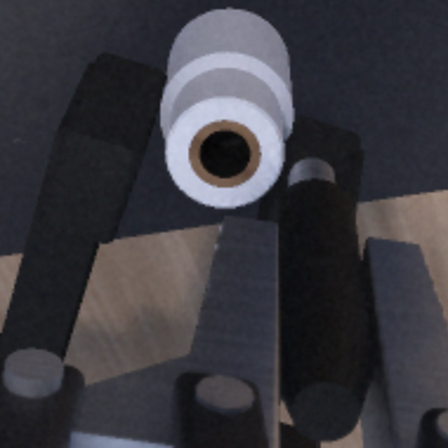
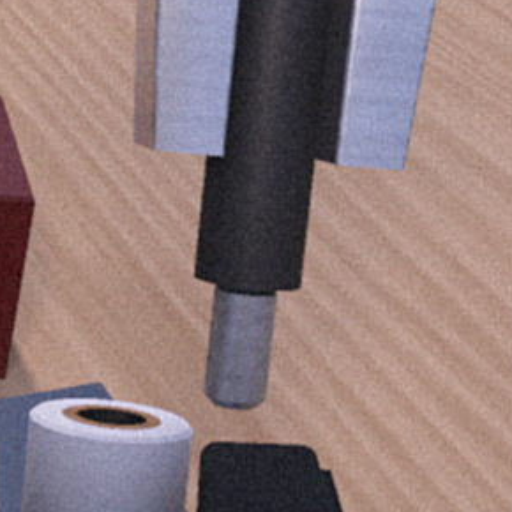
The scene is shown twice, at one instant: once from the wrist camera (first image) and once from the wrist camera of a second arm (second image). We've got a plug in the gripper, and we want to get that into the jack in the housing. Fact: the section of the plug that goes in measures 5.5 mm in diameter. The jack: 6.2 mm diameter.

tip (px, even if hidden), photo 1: (311, 176)
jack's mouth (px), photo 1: (224, 154)
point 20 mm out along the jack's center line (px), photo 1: (221, 220)
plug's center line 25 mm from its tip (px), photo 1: (317, 275)
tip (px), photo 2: (233, 404)
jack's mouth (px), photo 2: (111, 417)
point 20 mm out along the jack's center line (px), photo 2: (133, 189)
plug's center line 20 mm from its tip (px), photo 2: (258, 178)
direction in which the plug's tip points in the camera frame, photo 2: [-0.08, 0.99, 0.13]
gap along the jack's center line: 2 mm
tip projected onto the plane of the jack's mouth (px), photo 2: (231, 426)
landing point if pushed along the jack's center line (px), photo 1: (311, 170)

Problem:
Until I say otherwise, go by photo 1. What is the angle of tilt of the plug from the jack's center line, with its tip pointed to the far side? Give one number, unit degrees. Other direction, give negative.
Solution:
-2

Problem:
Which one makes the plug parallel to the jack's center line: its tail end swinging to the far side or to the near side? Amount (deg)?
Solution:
2 degrees to the near side

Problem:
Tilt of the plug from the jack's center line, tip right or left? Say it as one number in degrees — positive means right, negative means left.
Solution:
+1

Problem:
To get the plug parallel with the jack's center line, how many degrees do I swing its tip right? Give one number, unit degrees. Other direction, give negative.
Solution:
-1

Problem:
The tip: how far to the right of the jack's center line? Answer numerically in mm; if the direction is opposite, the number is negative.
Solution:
+10

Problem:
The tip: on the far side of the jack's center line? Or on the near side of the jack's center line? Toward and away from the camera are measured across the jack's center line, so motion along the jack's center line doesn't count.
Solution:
far side

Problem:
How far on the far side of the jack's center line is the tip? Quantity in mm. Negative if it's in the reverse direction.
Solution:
+2
